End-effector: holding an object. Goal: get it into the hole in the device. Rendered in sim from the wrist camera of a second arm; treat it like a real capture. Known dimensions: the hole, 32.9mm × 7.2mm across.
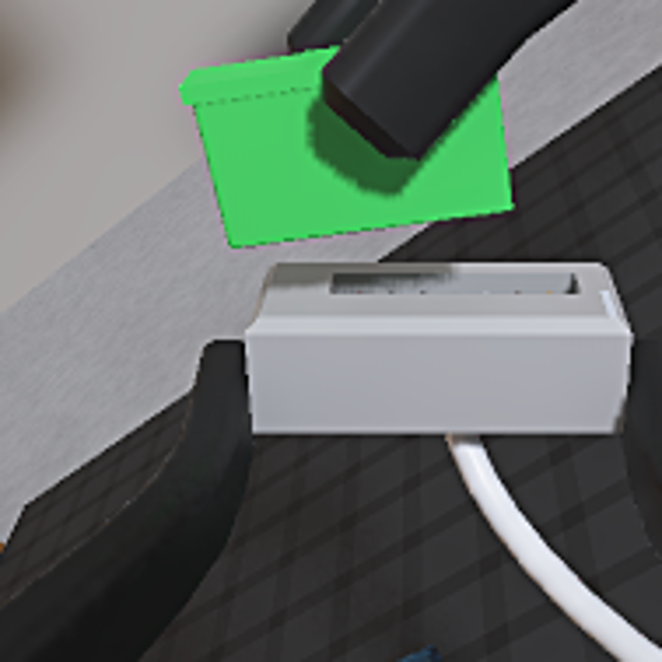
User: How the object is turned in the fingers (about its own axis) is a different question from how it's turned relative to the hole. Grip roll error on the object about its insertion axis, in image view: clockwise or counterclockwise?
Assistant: clockwise
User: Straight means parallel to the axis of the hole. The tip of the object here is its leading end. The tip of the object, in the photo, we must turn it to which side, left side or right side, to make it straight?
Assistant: left
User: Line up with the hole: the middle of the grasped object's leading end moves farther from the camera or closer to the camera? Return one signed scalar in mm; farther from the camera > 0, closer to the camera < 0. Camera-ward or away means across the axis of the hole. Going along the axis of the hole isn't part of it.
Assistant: +13.9
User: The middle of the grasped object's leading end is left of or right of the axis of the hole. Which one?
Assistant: left
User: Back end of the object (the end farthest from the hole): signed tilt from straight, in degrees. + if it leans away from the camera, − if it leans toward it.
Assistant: -1.6°
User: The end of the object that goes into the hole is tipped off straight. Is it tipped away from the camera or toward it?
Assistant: away
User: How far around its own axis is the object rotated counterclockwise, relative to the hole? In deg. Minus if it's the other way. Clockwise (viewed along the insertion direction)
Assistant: +0.6
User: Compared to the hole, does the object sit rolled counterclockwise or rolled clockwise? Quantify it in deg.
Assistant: 0.6° counterclockwise
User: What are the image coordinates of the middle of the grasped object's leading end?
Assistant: (371, 220)
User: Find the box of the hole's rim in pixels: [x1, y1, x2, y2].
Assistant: [328, 272, 581, 294]
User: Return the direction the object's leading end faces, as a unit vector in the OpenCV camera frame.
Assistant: [0.14, 0.87, 0.46]
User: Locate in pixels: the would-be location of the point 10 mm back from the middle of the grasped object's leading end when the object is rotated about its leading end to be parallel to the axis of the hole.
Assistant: (368, 135)
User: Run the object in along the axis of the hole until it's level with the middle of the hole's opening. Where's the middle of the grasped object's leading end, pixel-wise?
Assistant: (374, 330)
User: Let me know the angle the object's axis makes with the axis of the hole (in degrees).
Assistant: 8.2
